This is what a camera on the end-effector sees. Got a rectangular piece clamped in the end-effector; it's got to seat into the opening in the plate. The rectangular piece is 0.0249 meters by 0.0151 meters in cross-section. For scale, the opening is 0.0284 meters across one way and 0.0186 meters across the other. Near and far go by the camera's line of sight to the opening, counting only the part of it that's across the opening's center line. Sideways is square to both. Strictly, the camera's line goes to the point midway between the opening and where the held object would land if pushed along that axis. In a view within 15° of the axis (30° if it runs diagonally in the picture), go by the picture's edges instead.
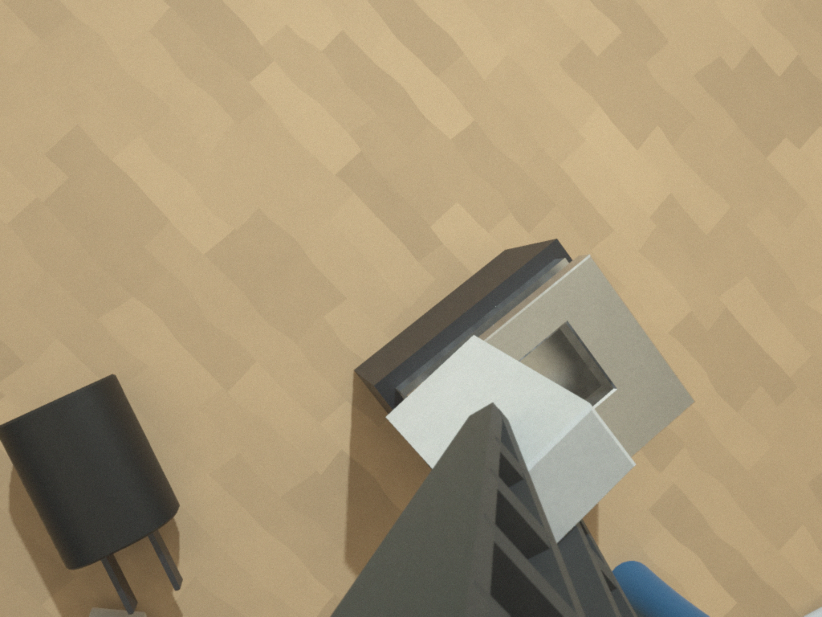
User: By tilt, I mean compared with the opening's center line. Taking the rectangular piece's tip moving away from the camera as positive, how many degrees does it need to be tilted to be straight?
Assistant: 13.1°

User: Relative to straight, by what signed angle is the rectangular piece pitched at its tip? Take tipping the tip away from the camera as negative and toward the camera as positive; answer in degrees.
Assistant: +13.1°

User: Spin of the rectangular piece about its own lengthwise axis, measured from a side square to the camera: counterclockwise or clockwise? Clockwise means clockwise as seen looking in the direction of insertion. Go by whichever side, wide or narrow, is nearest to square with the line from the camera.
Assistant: clockwise

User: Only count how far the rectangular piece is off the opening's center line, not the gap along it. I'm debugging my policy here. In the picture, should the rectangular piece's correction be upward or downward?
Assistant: Upward

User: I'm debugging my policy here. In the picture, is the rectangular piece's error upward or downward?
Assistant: Downward

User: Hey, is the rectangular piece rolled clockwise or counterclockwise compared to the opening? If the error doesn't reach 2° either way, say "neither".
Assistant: counterclockwise

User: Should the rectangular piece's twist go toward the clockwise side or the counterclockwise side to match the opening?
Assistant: clockwise

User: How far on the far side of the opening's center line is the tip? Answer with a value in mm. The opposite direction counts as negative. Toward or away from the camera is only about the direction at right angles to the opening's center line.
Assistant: -20

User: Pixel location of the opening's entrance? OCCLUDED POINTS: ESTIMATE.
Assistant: [543, 396]

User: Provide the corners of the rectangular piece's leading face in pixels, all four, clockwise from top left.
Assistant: [388, 415], [471, 338], [507, 382], [428, 458]

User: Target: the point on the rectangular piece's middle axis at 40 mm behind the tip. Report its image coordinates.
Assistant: [544, 477]

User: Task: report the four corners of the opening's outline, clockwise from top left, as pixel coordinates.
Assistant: [468, 404], [566, 323], [614, 388], [518, 470]

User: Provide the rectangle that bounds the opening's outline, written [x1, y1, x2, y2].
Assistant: [468, 323, 614, 470]

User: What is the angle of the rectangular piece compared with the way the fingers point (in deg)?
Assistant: 24.8°

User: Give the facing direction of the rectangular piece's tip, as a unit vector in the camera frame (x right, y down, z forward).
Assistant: [-0.34, -0.21, 0.92]

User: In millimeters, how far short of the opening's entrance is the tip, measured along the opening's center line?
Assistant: 2 mm

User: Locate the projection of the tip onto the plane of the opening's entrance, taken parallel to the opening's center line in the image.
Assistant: [447, 397]

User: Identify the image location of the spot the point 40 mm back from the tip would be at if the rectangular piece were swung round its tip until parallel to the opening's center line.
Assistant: [509, 430]
